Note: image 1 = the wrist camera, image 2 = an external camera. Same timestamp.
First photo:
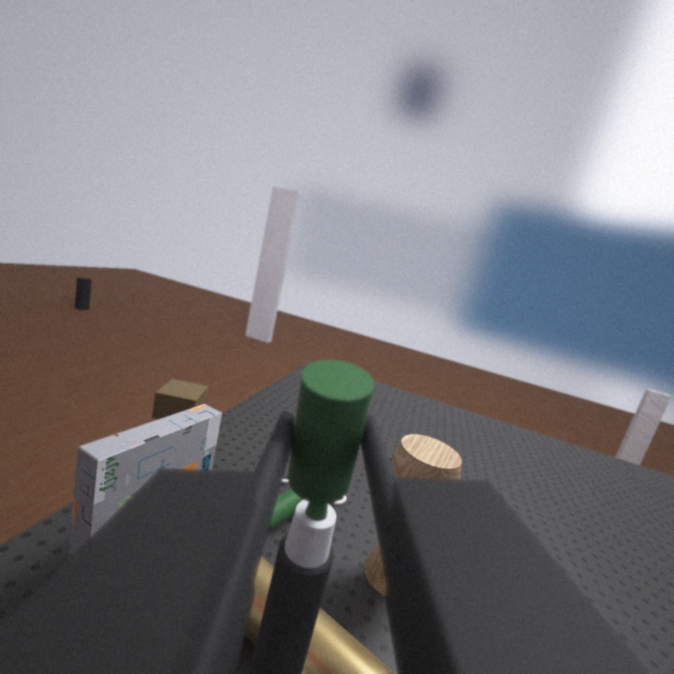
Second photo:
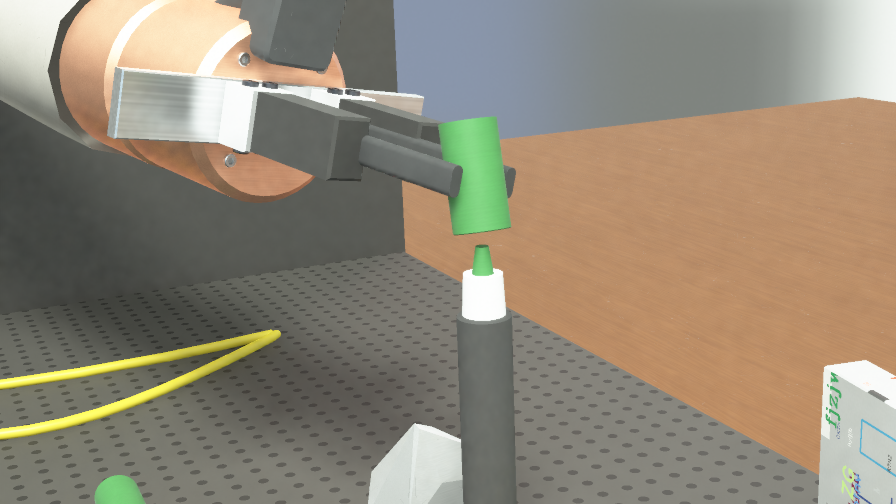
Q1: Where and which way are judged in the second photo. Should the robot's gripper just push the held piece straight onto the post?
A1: Not yet. Tilt the held piece's tail end 5.9° right and 11.8° toward the camera, pivoting on its lower end. Shift the held piece 2 mm toward the camera. Then slide it straight on.
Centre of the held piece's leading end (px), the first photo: (319, 478)
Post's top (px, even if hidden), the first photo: (322, 487)
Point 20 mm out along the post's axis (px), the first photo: (338, 425)
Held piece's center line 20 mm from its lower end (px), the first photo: (329, 422)
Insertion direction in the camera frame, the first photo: [-0.23, 0.95, 0.21]
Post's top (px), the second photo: (482, 246)
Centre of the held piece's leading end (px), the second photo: (482, 231)
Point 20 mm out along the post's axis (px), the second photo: (479, 180)
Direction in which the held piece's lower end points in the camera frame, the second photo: [0.13, 0.99, 0.05]
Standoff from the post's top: 4 mm
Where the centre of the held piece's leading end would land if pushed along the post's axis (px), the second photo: (482, 244)
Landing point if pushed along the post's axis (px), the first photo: (316, 490)
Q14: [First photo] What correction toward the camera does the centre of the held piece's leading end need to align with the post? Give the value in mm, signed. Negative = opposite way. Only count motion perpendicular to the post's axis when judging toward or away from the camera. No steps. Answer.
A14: -2
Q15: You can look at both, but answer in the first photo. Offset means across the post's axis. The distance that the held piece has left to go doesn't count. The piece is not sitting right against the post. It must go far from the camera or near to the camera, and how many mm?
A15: Far from the camera, by 2 mm.
